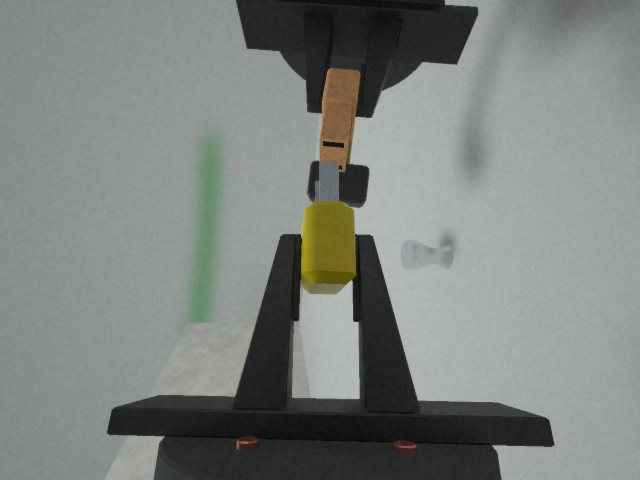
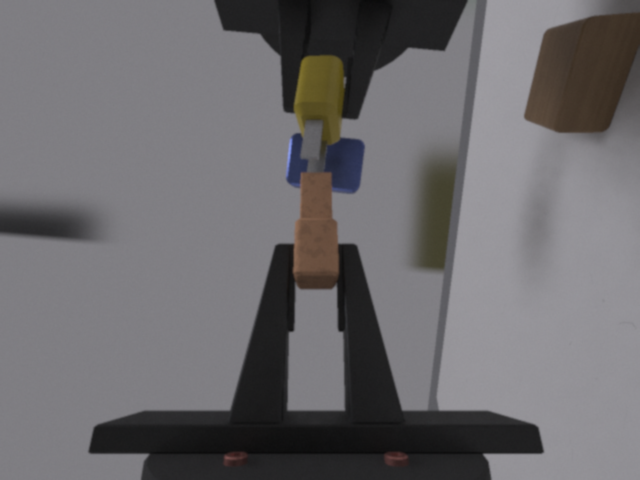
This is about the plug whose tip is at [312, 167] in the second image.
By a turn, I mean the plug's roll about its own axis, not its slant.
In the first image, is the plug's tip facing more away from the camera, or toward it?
Away
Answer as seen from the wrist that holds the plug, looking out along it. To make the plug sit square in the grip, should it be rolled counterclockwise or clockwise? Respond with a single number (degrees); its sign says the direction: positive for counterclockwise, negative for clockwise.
8
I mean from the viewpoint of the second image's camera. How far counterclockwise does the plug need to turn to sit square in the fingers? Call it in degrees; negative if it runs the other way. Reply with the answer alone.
-8
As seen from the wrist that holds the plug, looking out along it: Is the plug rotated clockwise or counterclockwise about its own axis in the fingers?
Clockwise
